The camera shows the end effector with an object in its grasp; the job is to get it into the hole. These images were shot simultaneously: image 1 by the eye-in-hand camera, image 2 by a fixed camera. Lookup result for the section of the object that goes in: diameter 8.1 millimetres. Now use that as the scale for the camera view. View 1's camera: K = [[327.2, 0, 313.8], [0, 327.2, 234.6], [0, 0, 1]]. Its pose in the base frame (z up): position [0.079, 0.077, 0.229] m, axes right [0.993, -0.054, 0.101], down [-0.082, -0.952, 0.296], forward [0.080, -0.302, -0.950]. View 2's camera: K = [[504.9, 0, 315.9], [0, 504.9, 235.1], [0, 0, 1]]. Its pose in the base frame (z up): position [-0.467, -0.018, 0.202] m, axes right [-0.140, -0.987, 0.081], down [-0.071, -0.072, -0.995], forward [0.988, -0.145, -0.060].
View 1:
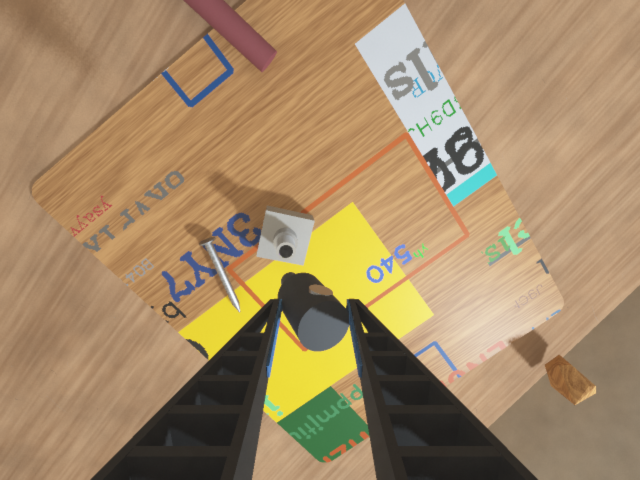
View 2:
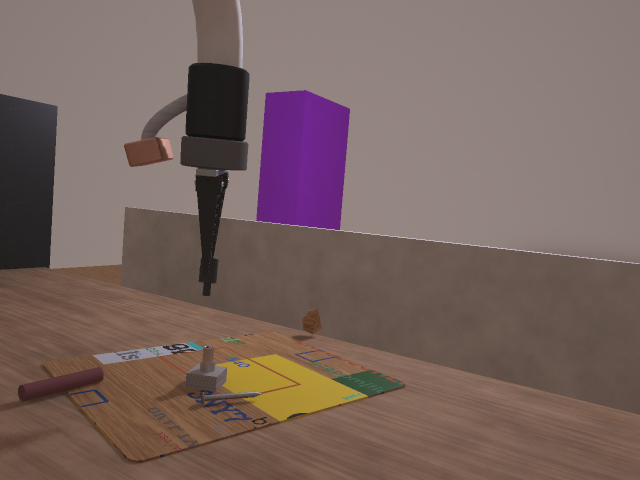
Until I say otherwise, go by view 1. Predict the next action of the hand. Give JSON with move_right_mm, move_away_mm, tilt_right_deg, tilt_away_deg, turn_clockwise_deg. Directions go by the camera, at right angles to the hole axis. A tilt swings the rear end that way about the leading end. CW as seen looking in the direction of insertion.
{"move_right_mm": -0.8, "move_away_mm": 6.7, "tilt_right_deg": -16, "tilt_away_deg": 0, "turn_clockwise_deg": 0}
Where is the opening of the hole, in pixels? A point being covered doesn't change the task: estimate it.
(286, 251)
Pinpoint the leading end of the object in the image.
(289, 280)
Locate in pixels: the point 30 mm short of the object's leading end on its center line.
(314, 313)
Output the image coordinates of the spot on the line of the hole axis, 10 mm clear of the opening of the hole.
(286, 257)
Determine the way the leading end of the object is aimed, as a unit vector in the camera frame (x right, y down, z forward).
[-0.37, -0.27, 0.89]
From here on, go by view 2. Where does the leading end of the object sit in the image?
(206, 295)
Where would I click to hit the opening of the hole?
(209, 347)
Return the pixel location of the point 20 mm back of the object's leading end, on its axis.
(208, 277)
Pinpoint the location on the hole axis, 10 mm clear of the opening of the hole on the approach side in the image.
(209, 337)
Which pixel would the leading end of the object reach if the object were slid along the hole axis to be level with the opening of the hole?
(202, 346)
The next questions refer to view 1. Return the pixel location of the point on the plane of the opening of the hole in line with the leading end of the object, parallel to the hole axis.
(286, 241)
